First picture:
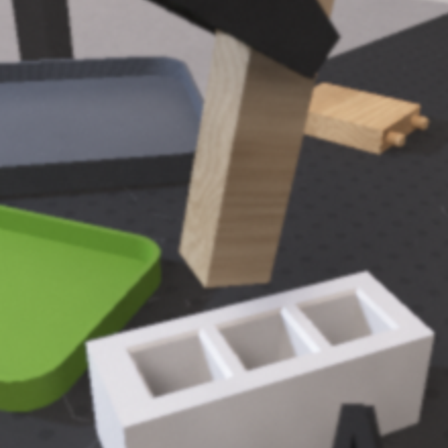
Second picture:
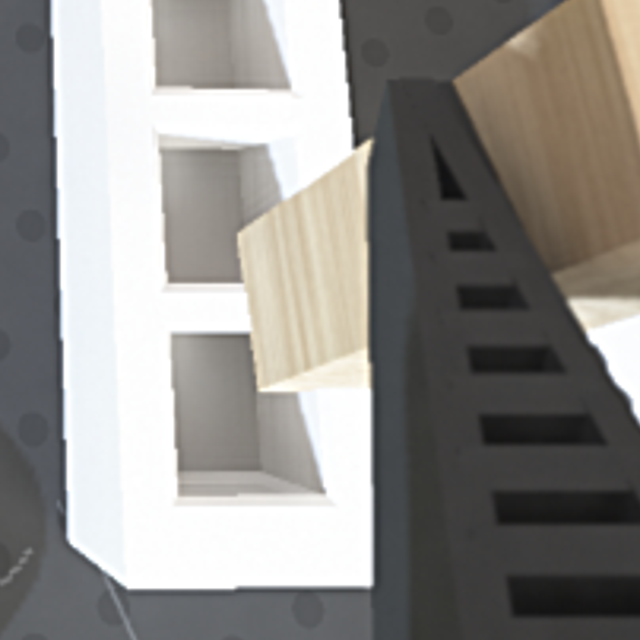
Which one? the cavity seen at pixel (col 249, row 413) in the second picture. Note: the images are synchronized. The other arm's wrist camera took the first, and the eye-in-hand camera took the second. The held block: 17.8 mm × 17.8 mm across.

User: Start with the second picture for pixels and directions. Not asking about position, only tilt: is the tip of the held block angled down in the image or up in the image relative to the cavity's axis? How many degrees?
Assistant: Down, 11°

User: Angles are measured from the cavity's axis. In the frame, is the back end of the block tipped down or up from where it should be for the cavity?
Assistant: up

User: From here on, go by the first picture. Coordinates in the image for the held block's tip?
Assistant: (223, 267)

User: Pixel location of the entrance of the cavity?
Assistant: (177, 361)

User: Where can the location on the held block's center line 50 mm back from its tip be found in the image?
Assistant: (260, 78)

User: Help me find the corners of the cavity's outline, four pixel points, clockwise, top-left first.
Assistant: (130, 349), (198, 331), (226, 374), (153, 395)

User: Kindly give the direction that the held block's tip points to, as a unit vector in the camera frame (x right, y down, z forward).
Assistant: [-0.18, 0.88, 0.44]

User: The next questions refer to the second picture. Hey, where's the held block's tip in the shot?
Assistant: (318, 310)

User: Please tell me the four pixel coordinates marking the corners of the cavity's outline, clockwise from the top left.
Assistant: (171, 331), (315, 332), (329, 497), (180, 497)

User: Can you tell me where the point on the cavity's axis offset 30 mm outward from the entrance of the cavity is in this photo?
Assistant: (334, 435)

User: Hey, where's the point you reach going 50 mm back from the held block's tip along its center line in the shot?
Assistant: (515, 214)

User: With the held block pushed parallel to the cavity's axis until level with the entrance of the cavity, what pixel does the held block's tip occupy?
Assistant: (244, 306)

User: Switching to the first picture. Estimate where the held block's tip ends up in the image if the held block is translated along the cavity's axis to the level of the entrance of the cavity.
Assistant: (223, 349)
